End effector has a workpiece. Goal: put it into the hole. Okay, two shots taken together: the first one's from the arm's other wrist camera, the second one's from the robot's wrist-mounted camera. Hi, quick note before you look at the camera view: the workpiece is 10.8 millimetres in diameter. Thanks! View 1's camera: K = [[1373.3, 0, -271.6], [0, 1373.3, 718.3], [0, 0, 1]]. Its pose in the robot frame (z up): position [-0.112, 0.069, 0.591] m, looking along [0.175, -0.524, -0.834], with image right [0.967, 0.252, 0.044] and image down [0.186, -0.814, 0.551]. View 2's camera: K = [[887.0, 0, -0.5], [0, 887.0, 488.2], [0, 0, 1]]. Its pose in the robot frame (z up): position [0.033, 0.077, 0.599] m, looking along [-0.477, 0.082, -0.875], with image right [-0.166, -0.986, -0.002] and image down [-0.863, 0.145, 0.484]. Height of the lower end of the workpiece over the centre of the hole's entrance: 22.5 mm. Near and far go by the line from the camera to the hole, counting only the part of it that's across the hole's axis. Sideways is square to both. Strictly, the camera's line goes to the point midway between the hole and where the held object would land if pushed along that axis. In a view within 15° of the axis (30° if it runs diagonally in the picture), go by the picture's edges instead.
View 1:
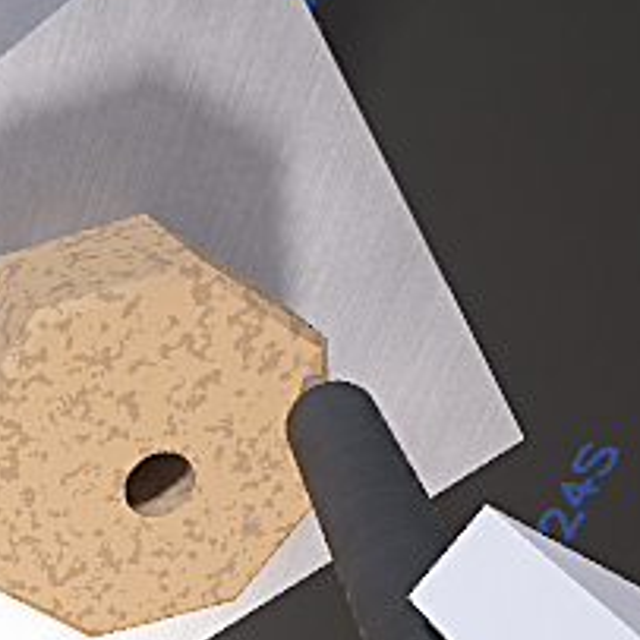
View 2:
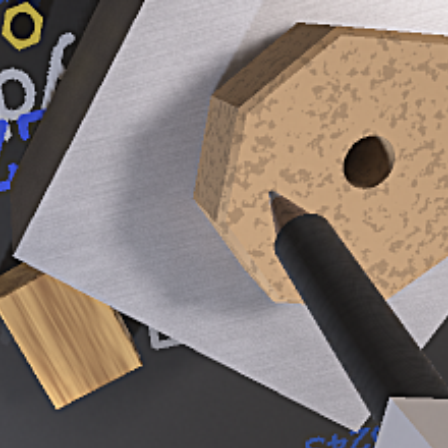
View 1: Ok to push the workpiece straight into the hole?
No. Swing the workpiece's back end 15° right and 2° down in the image, pivoting on its leading end. Shift the workpiece 9 mm left and 26 mm down in the image. Then guide it straight in.
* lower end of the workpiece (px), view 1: (308, 374)
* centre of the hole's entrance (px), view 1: (159, 485)
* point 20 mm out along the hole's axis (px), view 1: (200, 539)
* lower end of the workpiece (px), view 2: (271, 192)
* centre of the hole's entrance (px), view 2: (369, 162)
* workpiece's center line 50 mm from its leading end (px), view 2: (360, 327)
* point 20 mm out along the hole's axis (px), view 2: (404, 178)
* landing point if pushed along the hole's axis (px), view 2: (244, 173)
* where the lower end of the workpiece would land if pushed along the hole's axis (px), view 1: (249, 323)
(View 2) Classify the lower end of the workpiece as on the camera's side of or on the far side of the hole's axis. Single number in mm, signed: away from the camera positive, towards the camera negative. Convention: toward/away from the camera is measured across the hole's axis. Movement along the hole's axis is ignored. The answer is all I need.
-24
